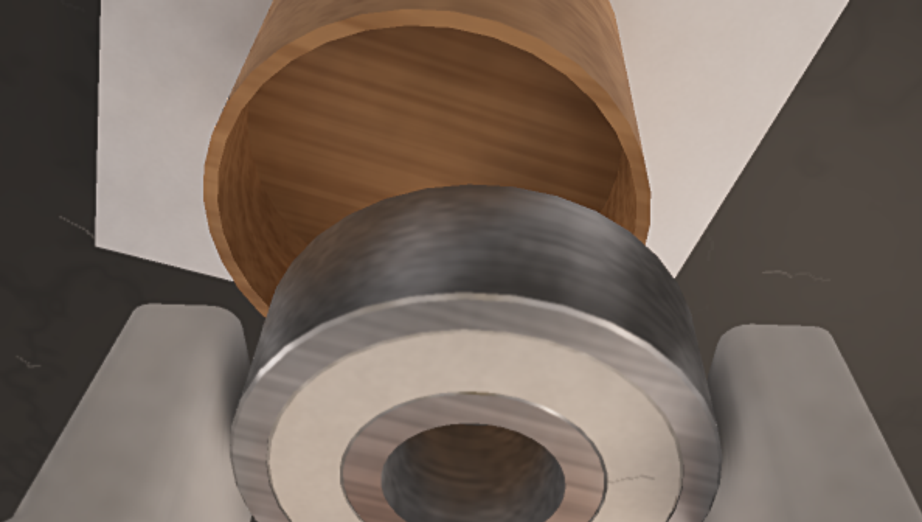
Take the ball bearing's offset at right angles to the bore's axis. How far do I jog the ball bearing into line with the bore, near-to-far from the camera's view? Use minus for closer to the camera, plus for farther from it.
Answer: -6.9 mm
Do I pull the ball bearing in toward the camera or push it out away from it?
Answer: Pull it in toward the camera, 6.9 mm.
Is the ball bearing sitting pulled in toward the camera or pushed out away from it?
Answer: Pushed out away from the camera, 6.9 mm.
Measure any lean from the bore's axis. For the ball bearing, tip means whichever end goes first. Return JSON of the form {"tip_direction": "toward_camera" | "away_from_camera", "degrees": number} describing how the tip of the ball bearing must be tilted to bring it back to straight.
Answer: {"tip_direction": "toward_camera", "degrees": 2}
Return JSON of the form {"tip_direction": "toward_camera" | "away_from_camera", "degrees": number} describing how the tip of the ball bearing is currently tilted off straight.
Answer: {"tip_direction": "away_from_camera", "degrees": 2}
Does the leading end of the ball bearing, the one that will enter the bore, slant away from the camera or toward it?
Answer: away
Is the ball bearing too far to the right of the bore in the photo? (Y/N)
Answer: Y
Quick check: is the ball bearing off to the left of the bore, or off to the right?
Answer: It's off to the right.
